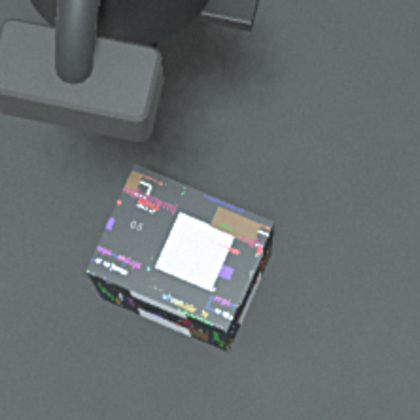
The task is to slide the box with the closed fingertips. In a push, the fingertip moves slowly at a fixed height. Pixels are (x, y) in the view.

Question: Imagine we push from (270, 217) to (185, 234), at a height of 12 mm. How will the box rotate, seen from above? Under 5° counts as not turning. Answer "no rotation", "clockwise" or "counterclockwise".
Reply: counterclockwise
